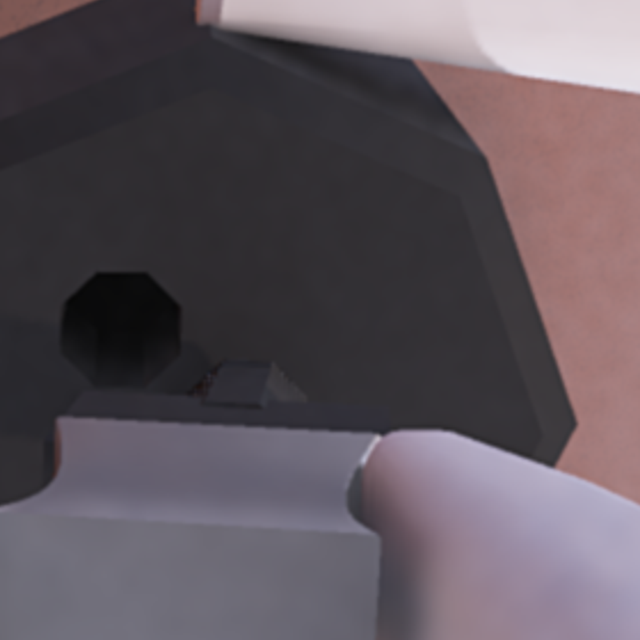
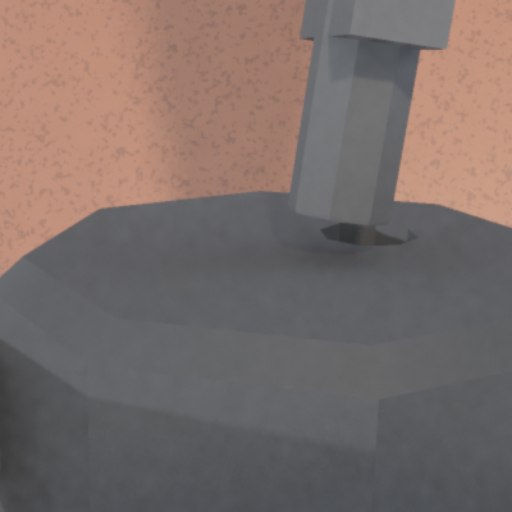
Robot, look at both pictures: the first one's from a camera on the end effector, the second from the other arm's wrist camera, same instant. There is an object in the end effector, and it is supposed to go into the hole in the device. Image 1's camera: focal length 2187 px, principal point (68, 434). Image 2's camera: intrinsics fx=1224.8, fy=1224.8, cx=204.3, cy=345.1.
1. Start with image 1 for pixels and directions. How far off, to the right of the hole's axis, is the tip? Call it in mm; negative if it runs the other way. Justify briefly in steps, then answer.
Tip at (246, 417), hole at (120, 330)
Gap along the axis ≈ 3.3 mm
Pushed straight in, it lands at (243, 400)
Its miss has a component of 116.5 px to the right
Scale that way ≈ 16.52 px/mm
Offset = 116.5 / 16.52 = 7.1 mm
=> 7.1
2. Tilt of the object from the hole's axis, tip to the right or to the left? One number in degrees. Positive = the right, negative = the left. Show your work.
Tip at (246, 417)
30 mm back along its center line: (208, 530)
If it were straight, that would be at (279, 622)
The difference has a component of 64.3 px to the left
At about 21.63 px/mm, that's 64.3 / 21.63 = 3.0 mm
Its back end leans asin(3.0 / 30) = 6° that way, so its tip points to the right
=> 6
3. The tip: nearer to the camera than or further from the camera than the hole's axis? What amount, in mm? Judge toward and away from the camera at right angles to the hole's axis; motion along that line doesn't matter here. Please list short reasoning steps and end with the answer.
Image 1: tip at (246, 417), hole at (120, 330)
Image 2: tip at (337, 217), hole at (368, 233)
Let g be the gap along the axis, d the offset away from image 1's camera, and s the offset to the right in image 1
s ≈ 7.1 mm
In image 1 it looks 5.1 mm out along the axis: 0.28 g + 0.96 d - 0.09 s = 5.1
In image 2 it looks 1.1 mm out along the axis: 0.97 g - 0.09 d - 0.23 s = 1.1
Solving: g = 3.3 mm, d = 5.0 mm
=> further, 5.0 mm
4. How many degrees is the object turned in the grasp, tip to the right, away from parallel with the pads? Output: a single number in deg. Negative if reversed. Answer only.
9
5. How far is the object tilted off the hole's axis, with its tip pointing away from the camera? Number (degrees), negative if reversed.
9
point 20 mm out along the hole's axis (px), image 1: (120, 438)
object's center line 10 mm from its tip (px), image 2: (361, 77)
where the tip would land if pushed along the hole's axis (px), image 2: (335, 260)
